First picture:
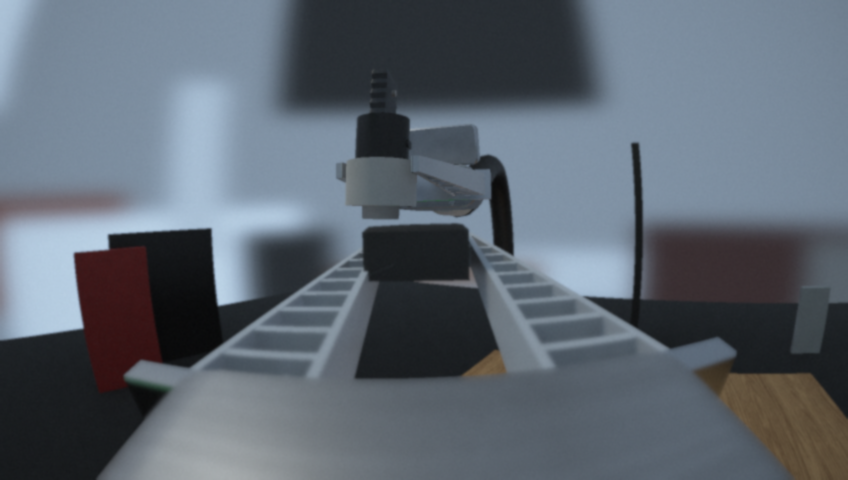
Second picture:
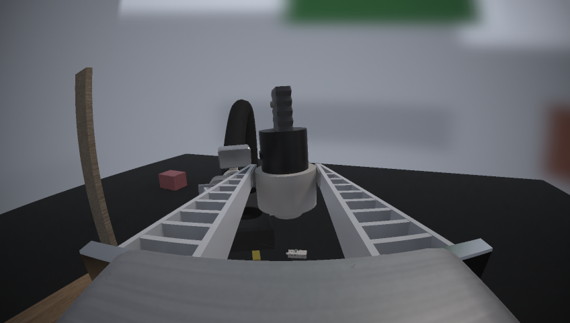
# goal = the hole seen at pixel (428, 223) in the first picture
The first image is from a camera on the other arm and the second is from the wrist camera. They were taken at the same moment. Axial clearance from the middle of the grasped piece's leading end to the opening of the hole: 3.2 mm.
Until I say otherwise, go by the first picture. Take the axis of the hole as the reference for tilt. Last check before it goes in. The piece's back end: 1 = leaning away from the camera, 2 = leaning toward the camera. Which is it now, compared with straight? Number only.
2
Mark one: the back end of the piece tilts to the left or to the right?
right
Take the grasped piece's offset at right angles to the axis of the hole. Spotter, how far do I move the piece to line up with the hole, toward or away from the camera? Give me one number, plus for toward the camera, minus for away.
+15.3 mm
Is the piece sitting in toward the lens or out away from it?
out
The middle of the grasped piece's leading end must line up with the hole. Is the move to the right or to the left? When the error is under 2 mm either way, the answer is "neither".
Right
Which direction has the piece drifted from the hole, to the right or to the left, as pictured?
It has drifted to the left.
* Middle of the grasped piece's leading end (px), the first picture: x=380, y=219
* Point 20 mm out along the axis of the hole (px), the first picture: x=427, y=182
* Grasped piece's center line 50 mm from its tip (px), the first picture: x=383, y=124
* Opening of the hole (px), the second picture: x=247, y=212
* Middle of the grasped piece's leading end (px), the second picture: x=287, y=212
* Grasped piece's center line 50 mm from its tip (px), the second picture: x=283, y=134
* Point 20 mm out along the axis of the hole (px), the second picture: x=245, y=184
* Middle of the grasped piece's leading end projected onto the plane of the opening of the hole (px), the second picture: x=287, y=217
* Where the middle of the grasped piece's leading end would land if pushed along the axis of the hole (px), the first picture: x=380, y=225
